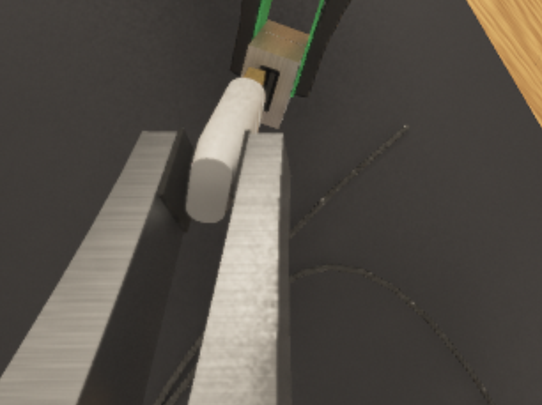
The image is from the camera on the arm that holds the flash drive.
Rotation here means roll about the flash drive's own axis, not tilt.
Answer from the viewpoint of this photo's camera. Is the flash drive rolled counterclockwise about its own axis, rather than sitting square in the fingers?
no
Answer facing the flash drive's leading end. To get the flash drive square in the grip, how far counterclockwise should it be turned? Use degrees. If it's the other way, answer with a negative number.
-16
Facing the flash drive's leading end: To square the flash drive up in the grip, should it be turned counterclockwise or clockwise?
clockwise
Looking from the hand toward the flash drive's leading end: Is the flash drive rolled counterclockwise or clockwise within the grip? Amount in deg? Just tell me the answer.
clockwise, 16 degrees
